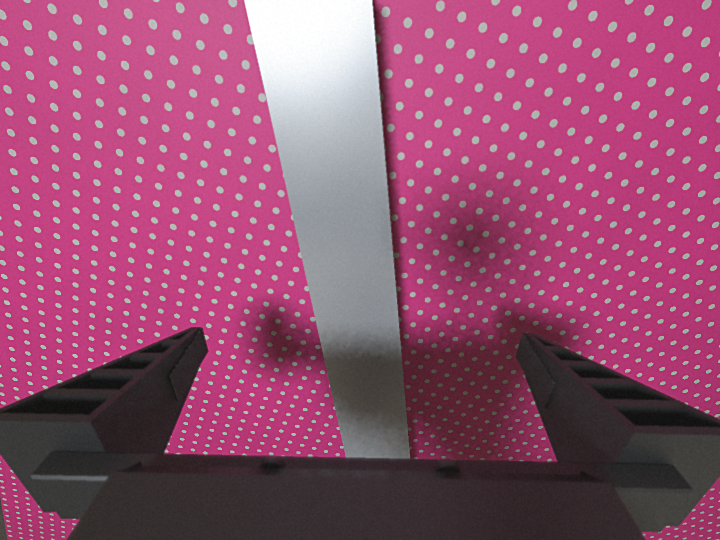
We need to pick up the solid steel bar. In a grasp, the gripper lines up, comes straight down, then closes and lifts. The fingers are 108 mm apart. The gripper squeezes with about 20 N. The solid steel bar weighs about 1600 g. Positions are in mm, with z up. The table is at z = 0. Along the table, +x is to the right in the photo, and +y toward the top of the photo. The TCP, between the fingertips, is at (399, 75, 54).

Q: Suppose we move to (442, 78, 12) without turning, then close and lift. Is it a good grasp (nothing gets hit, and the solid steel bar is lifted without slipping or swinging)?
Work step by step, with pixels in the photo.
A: Open fingertips: (338, 275) and (578, 279)
Their height above the table: 12 mm
Way in: a finger hits the solid steel bar at (335, 295).
Answer: No
